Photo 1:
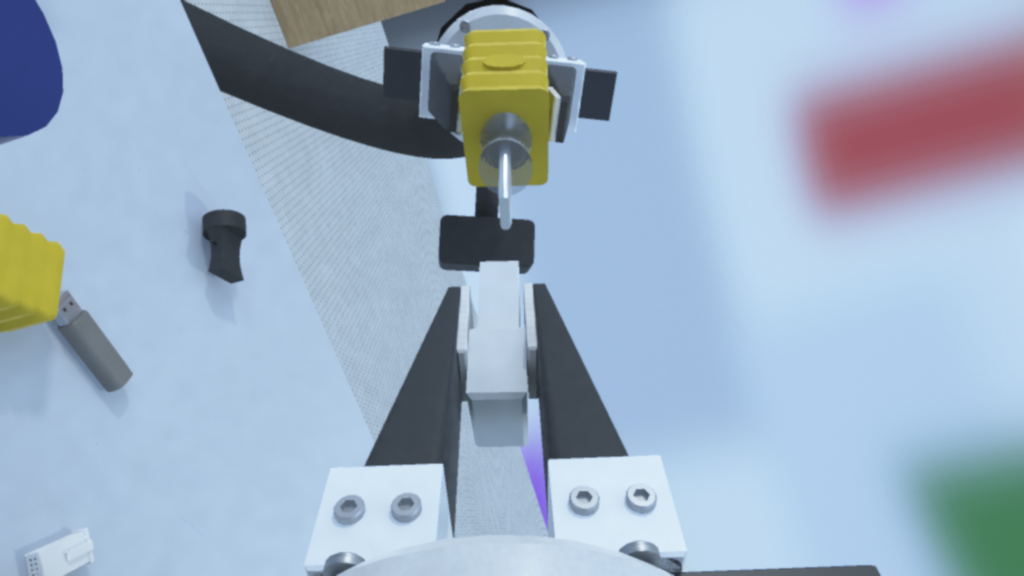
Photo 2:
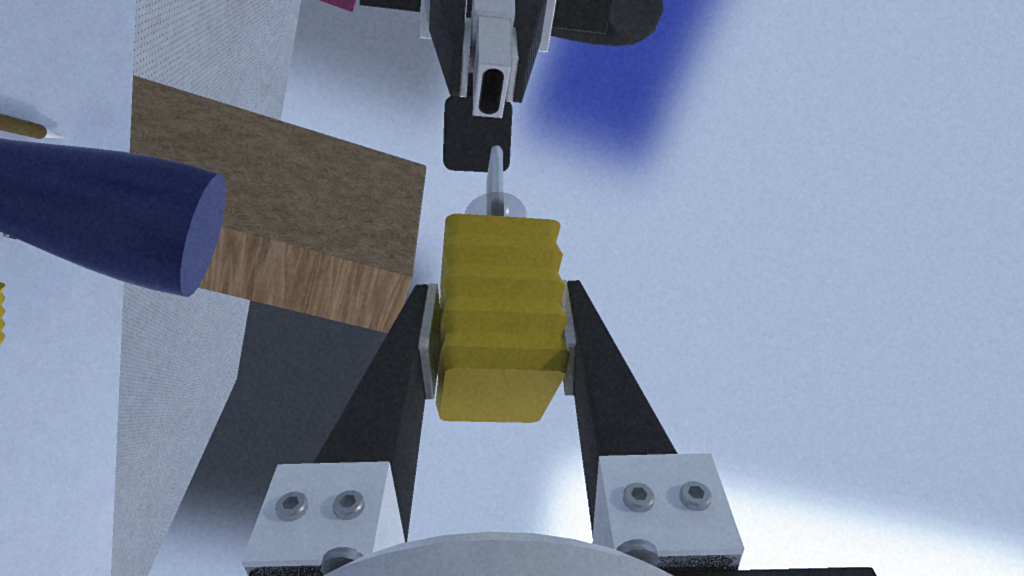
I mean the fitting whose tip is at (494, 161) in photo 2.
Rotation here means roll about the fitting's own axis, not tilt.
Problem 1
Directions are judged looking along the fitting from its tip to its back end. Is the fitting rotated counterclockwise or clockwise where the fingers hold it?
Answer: Counterclockwise
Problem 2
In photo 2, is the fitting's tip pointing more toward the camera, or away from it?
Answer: Away
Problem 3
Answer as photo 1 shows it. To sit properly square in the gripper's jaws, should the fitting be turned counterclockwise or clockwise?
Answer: Clockwise
